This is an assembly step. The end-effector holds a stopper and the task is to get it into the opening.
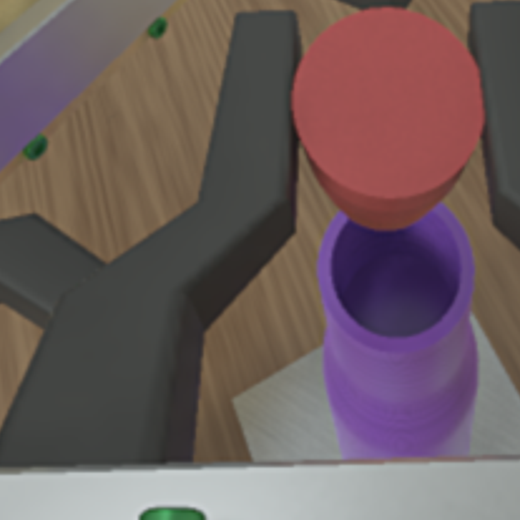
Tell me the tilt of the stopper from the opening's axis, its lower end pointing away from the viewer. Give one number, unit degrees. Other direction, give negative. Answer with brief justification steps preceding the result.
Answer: Lower end at (384, 161)
20 mm back along its center line: (387, 109)
If it were straight, that would be at (379, 84)
The difference has a component of 23.9 px toward the viewer
At about 7.32 px/mm, that's 23.9 / 7.32 = 3.3 mm
Its back end leans asin(3.3 / 20) = 9° that way, so its lower end points away from the viewer
=> 9
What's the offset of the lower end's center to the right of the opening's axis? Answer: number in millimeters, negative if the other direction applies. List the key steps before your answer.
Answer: Lower end at (384, 161), opening at (395, 264)
Gap along the axis ≈ 35.8 mm
Pushed straight in, it lands at (390, 263)
Its miss has a component of 5.3 px to the left
Scale that way ≈ 5.91 px/mm
Offset = 5.3 / 5.91 = 0.9 mm
=> -0.9
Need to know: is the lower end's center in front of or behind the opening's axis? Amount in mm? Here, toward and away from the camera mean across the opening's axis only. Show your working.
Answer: Lower end at (384, 161), opening at (395, 264)
Gap along the axis ≈ 35.8 mm
Pushed straight in, it lands at (390, 263)
Its miss has a component of 0.7 px away from the viewer
Scale that way ≈ 6.29 px/mm
Offset = 0.7 / 6.29 = 0.1 mm
=> 0.1 mm behind
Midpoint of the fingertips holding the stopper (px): (384, 29)
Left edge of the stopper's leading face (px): (320, 163)
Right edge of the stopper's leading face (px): (447, 159)
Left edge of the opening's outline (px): (330, 266)
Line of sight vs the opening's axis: 21°
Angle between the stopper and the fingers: 81°
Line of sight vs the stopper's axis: 17°
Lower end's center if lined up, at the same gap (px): (390, 161)
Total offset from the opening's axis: 0.9 mm
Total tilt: 10°
